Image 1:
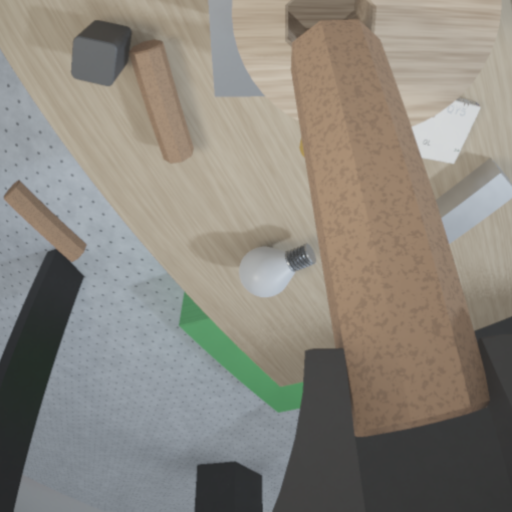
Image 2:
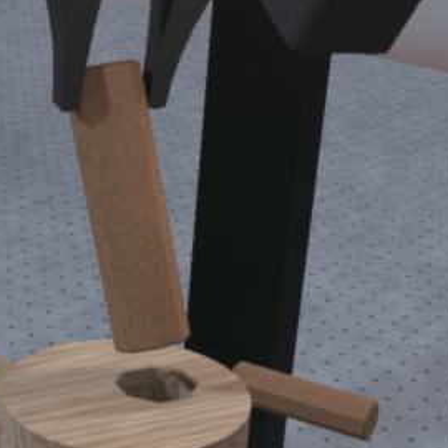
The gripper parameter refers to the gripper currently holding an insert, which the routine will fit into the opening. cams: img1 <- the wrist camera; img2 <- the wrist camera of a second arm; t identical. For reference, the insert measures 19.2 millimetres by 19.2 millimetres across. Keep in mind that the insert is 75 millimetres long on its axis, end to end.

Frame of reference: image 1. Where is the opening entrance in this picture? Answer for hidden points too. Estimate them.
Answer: x=330, y=23

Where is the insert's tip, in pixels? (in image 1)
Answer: x=334, y=51

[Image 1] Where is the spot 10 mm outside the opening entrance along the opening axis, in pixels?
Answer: x=335, y=37

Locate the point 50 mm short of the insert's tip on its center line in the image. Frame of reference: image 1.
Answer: x=387, y=270

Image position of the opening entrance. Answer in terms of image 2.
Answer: x=156, y=383

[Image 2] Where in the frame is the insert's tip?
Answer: x=153, y=344

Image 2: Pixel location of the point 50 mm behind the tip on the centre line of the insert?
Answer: x=118, y=160

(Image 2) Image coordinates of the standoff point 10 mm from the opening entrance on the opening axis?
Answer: x=159, y=349

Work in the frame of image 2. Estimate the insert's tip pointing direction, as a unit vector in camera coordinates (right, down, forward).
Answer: [0.18, 0.97, 0.16]

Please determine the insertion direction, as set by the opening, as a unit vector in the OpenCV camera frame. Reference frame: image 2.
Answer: [-0.07, 0.90, 0.42]

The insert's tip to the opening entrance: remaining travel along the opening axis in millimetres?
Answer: 9.9 mm

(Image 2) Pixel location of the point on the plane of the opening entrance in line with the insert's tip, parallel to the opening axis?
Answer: x=150, y=377

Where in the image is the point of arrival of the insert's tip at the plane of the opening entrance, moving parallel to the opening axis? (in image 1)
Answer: x=329, y=36

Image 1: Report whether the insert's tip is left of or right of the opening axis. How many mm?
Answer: left, 1.1 mm

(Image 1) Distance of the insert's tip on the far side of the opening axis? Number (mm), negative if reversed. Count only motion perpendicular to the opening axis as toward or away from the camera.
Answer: 3.2

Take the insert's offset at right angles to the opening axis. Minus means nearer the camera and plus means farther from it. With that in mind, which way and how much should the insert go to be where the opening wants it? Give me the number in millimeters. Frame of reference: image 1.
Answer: -3.2 mm

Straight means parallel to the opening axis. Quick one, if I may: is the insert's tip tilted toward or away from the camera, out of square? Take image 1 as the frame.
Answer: Toward

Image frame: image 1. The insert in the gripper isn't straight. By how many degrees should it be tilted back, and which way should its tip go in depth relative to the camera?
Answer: 21.4°, tip away from the camera

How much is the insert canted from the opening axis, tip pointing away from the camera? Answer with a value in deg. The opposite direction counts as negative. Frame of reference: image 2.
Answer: -15.8
